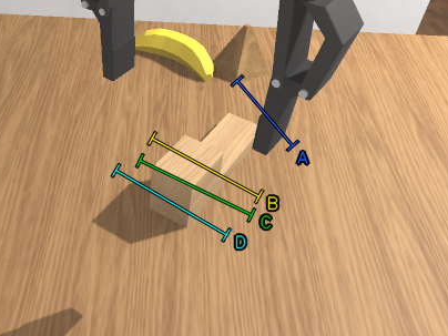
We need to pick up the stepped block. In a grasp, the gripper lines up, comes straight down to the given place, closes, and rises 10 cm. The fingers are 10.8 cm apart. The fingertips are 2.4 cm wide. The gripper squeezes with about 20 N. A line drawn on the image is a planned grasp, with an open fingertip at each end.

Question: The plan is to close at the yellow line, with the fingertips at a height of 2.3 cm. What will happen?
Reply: It's held firmly, and lifts cleanly.
